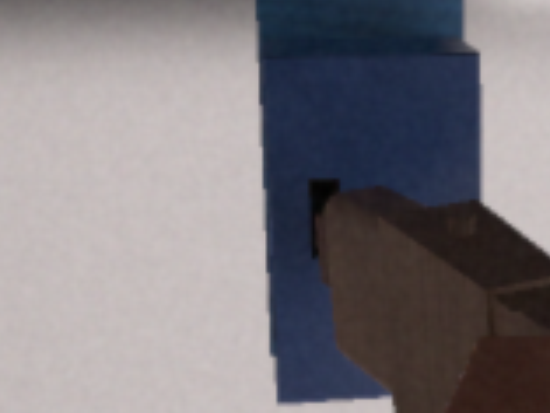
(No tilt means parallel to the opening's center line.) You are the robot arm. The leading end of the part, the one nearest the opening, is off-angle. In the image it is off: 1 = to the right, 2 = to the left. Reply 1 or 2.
2
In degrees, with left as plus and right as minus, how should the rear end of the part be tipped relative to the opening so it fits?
+17°
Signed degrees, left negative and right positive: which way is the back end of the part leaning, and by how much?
+17°
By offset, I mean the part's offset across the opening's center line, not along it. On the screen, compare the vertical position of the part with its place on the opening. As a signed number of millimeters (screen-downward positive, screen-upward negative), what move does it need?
-4.5 mm
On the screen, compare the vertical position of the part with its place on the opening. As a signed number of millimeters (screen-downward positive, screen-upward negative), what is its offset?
+4.5 mm
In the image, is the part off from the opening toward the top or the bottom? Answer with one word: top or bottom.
bottom
